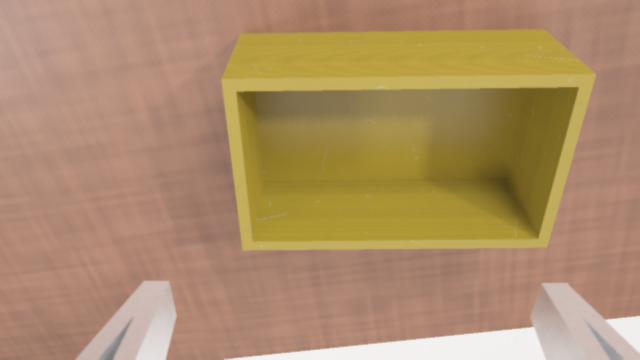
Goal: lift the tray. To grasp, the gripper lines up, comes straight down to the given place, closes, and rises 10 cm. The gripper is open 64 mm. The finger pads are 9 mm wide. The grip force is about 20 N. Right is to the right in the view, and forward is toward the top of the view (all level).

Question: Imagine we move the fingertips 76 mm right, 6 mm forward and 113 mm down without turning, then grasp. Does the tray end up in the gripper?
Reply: No.
